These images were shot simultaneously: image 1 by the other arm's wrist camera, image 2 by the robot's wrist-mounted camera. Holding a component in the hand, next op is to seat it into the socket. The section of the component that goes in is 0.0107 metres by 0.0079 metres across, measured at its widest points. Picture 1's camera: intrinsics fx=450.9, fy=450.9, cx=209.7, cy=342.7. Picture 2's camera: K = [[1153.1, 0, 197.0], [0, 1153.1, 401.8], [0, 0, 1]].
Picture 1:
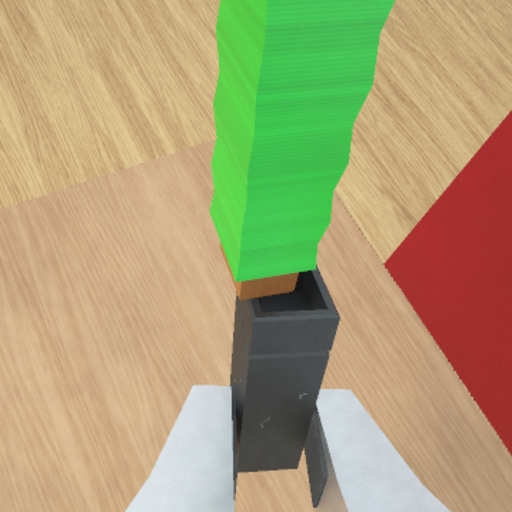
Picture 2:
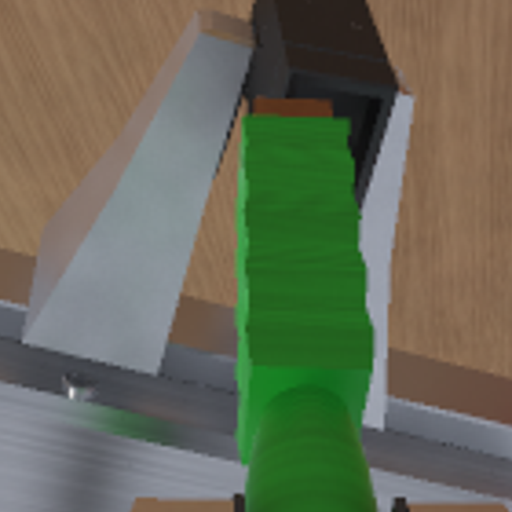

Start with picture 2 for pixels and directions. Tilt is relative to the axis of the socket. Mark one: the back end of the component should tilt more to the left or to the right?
right
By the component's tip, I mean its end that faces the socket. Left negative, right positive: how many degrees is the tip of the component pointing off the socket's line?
4°
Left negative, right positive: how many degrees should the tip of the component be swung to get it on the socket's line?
-4°
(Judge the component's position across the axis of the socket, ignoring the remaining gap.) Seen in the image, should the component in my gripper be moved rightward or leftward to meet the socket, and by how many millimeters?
Rightward, 4 mm
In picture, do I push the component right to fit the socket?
Yes
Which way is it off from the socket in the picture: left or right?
Left
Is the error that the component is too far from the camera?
No
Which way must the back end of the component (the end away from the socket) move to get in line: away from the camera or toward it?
Toward it
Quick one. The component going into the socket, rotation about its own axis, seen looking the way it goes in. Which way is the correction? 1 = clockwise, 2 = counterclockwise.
1
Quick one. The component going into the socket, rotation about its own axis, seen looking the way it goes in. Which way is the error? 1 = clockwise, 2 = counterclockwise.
2
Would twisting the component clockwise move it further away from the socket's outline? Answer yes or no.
No
